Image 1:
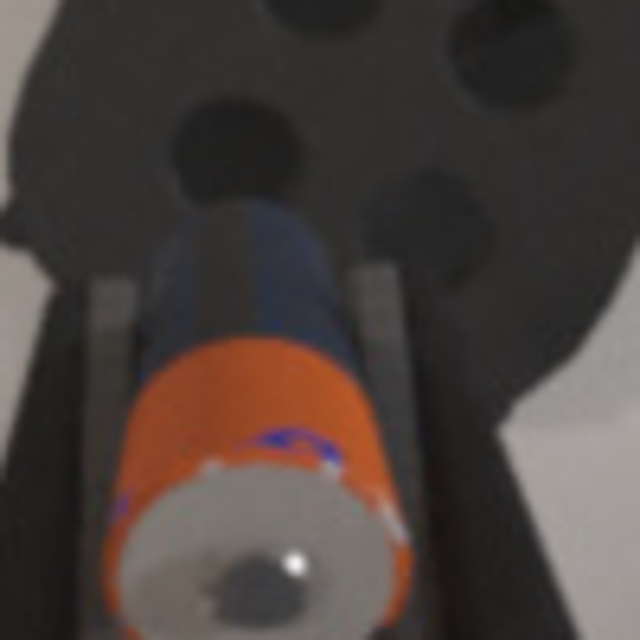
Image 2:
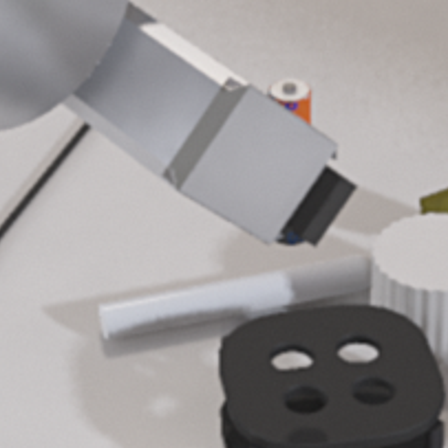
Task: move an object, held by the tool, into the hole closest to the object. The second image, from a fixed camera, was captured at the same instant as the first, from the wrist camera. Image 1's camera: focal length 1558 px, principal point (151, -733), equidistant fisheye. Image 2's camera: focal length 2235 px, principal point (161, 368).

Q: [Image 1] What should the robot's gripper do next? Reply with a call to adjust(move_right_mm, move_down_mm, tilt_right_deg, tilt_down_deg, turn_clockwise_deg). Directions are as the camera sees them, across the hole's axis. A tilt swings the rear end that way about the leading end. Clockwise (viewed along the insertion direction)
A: adjust(0.0, 0.0, 0, 0, 0)
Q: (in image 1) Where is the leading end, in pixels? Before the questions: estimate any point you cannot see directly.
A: (242, 277)
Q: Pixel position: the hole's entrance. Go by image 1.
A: (236, 160)
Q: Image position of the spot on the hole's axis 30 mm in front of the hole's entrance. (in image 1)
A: (240, 239)
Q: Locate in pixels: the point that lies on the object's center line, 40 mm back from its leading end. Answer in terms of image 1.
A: (255, 535)
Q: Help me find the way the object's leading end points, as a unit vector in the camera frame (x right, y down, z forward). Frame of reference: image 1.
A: [0.04, 0.37, 0.93]
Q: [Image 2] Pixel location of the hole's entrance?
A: (292, 355)
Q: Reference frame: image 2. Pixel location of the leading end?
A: (291, 234)
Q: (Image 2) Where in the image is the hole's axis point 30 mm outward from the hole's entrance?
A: (291, 266)
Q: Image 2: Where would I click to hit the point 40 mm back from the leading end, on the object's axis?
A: (289, 103)
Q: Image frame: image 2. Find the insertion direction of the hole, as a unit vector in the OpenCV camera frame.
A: [0.04, 0.77, 0.64]
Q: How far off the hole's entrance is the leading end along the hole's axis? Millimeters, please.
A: 40.4 mm
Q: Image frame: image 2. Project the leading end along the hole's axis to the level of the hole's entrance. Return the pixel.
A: (292, 355)
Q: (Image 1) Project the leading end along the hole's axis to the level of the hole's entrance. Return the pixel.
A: (236, 160)
